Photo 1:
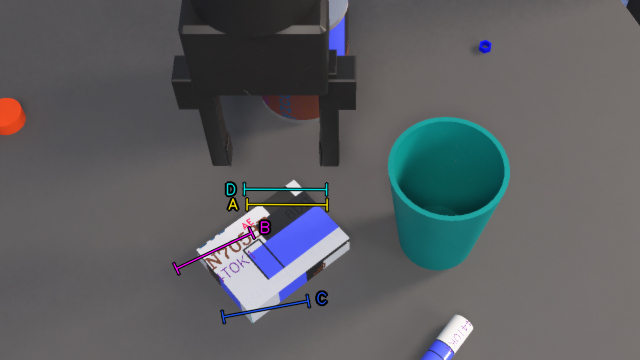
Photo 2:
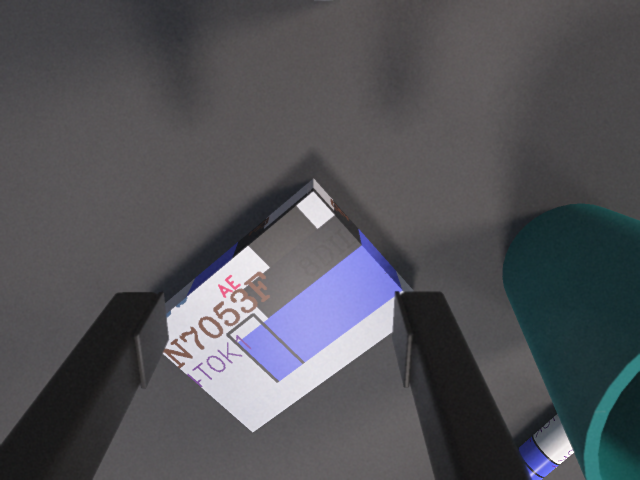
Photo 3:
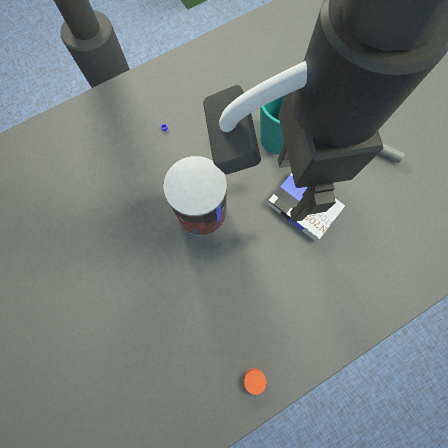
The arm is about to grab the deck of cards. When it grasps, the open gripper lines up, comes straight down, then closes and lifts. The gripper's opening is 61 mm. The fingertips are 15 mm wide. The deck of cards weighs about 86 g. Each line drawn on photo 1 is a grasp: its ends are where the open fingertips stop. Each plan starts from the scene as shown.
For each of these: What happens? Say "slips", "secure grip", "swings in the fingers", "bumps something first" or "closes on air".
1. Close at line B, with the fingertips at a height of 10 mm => bumps something first
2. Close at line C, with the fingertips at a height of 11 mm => slips
